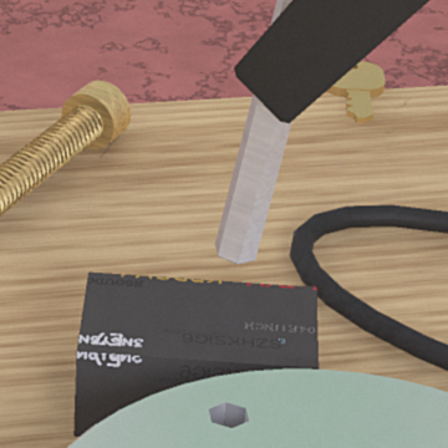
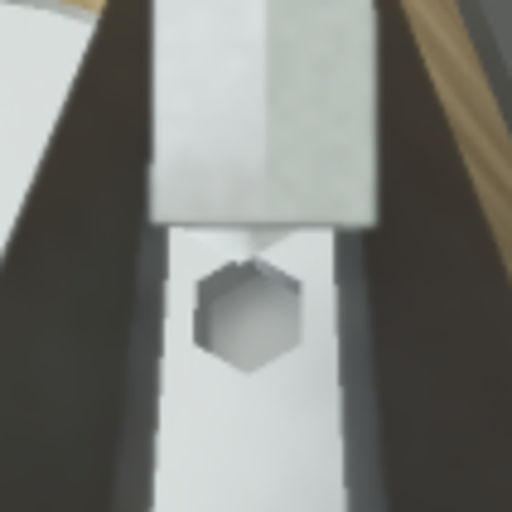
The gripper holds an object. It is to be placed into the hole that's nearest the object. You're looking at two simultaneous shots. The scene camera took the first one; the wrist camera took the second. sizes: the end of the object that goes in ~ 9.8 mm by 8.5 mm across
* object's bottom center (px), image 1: (234, 254)
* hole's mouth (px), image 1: (228, 415)
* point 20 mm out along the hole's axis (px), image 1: (234, 343)
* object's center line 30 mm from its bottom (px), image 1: (265, 135)
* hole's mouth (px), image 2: (248, 313)
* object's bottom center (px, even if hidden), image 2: (240, 190)
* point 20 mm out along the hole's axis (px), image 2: (224, 277)
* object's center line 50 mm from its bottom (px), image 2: (251, 143)
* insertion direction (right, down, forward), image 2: [0.13, 0.23, 0.96]
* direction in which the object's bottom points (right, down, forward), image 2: [0.03, 0.11, 0.99]
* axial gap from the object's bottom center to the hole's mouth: 41 mm
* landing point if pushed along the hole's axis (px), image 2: (286, 279)
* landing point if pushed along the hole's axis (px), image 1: (222, 404)
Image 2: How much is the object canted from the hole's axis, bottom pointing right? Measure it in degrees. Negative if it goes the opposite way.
-6
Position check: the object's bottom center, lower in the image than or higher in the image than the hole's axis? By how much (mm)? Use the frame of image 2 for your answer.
higher, 3 mm
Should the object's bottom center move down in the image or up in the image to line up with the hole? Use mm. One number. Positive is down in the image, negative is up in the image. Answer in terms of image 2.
3
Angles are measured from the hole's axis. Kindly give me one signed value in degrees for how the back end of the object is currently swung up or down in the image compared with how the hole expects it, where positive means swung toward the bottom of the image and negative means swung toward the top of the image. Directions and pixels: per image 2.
+8°
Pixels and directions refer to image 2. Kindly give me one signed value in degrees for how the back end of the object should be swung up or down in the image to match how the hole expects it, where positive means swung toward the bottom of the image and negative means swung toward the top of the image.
-8°
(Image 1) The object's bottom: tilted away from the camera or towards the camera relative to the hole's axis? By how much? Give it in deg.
towards, 3 degrees
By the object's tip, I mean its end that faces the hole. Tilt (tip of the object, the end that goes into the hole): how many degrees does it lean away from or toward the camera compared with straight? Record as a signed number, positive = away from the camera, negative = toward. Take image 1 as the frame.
-3°
